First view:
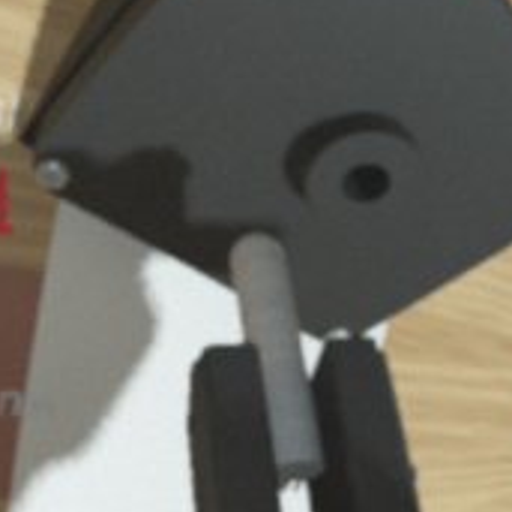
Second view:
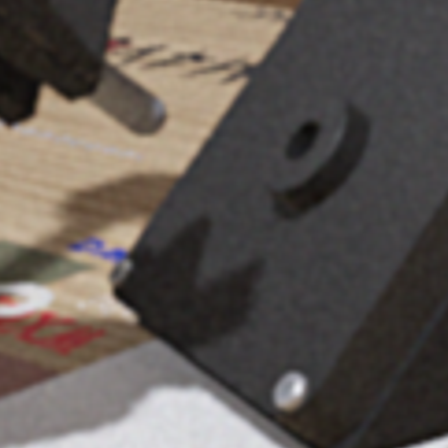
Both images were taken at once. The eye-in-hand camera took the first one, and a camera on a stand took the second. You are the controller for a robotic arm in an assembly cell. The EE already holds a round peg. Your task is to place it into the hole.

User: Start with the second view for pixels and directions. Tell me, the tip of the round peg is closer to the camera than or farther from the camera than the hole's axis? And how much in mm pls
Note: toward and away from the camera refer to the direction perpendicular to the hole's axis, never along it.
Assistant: farther, 17.6 mm
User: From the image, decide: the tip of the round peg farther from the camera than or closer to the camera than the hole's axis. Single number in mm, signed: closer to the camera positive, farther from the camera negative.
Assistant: -17.6
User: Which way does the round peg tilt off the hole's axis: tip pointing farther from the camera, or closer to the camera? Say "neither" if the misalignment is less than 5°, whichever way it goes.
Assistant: farther
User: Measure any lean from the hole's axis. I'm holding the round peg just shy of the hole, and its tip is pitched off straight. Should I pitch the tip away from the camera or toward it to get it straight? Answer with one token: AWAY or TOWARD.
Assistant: TOWARD
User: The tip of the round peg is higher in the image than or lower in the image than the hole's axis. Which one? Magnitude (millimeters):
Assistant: lower, 14.2 mm
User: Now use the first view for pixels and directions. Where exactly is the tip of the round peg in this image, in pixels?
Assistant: [253, 240]
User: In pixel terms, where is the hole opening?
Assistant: [366, 183]
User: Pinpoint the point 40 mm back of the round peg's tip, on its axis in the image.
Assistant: [292, 470]
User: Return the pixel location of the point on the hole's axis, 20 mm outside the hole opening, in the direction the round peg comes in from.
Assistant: [384, 260]
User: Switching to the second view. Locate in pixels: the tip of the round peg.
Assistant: [160, 126]
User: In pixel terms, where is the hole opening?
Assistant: [302, 140]
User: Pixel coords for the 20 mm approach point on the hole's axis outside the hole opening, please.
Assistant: [228, 85]
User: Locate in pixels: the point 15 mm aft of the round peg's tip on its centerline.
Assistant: [107, 87]
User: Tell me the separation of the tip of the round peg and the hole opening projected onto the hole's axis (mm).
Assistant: 18.2 mm
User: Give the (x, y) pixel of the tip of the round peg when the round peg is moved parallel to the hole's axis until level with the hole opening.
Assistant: [226, 173]
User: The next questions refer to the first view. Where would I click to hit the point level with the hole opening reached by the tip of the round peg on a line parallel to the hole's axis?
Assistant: [248, 170]
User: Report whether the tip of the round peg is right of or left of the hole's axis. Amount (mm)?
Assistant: left, 21.4 mm
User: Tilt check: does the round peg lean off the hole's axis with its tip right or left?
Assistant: left
